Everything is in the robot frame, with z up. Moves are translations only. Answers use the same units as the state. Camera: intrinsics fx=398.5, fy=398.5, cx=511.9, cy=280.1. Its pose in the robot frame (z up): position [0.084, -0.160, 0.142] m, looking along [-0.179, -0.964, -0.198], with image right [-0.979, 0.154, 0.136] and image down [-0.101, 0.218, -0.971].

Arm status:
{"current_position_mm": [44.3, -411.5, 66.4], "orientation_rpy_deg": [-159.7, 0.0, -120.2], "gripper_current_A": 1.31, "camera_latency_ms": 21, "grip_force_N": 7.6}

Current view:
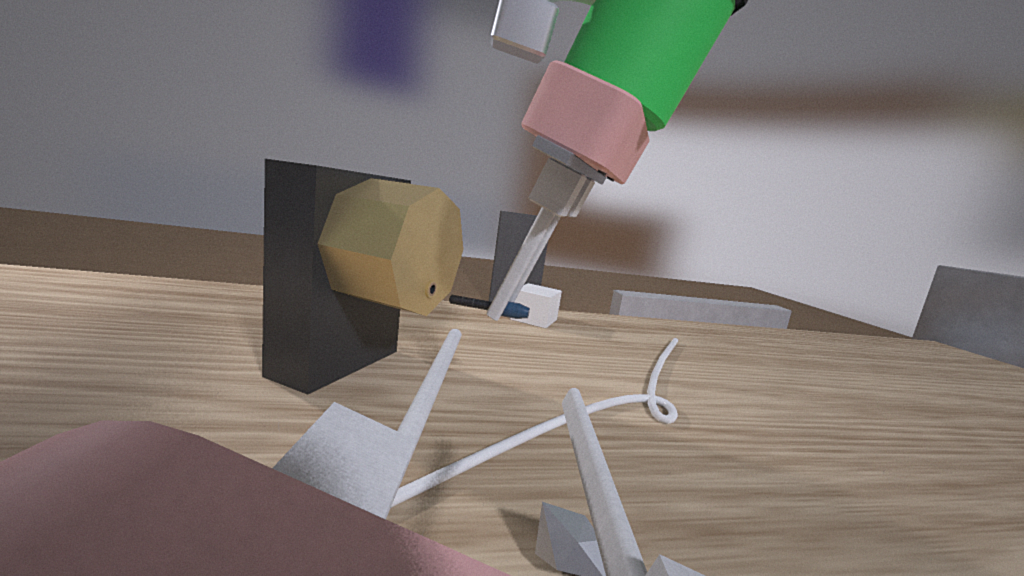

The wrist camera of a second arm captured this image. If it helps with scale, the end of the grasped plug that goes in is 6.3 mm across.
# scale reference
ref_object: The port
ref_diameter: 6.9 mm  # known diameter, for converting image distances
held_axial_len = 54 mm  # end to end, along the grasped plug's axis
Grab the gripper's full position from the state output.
[44.3, -411.5, 66.4]

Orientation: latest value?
[-159.7, 0.0, -120.2]
